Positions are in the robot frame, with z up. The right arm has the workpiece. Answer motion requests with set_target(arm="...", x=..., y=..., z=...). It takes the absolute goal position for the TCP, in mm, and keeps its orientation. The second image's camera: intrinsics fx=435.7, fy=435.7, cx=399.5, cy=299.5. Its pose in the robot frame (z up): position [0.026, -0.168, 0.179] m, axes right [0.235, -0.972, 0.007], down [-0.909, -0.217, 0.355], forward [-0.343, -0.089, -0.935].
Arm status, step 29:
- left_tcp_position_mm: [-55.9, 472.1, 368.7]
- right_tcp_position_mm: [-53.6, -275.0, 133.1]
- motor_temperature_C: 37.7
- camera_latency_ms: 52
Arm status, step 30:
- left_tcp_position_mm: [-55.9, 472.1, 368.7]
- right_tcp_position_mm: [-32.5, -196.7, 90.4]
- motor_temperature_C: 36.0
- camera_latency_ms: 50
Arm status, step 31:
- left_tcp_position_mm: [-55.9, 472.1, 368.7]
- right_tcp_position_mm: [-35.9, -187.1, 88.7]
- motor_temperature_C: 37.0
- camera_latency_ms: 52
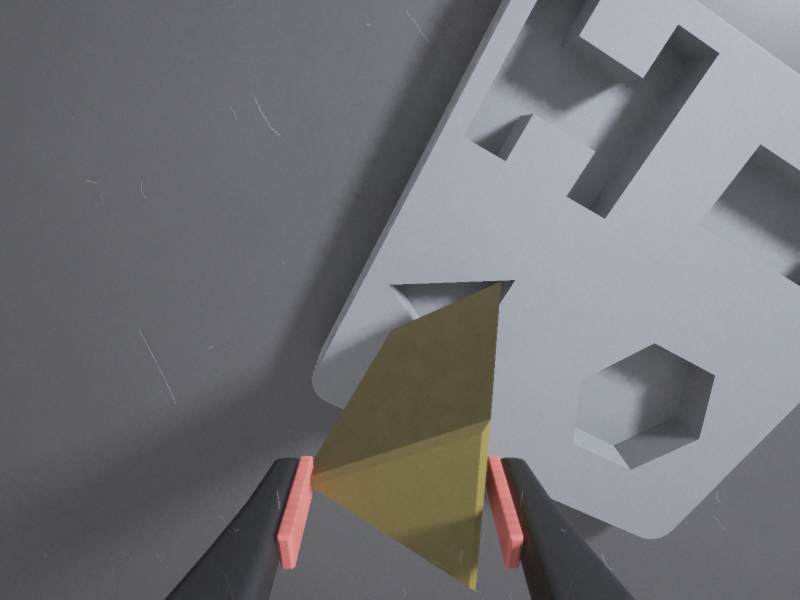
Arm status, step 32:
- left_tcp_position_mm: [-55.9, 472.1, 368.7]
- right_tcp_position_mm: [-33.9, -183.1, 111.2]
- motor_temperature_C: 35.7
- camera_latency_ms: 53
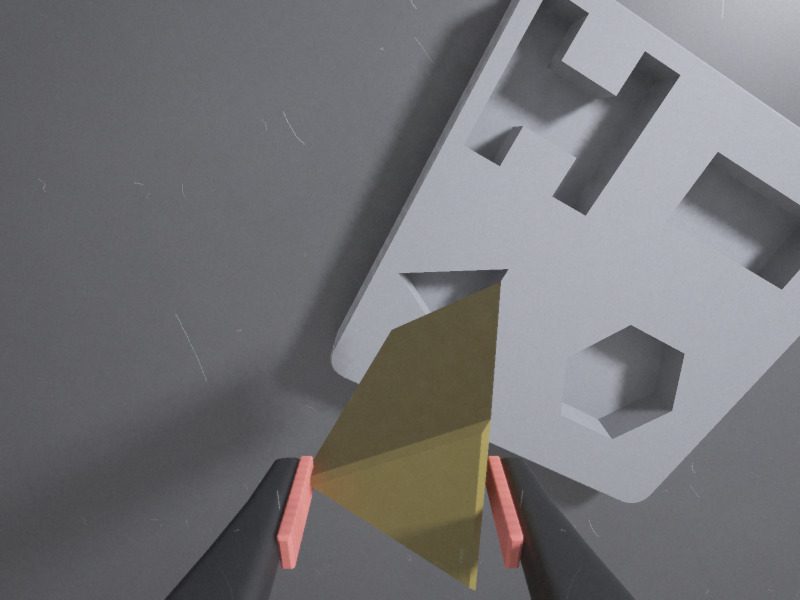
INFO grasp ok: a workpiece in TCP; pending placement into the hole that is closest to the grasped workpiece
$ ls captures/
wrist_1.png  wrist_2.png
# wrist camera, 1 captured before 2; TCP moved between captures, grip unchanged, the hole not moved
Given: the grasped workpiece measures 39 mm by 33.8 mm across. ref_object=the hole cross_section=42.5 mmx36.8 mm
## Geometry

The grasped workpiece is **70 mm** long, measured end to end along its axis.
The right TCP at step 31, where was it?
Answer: [-35.9, -187.1, 88.7]
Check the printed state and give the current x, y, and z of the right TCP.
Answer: [-33.9, -183.1, 111.2]
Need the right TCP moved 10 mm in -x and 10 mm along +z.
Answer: set_target(arm="right", x=-43.9, y=-183.1, z=121.2)
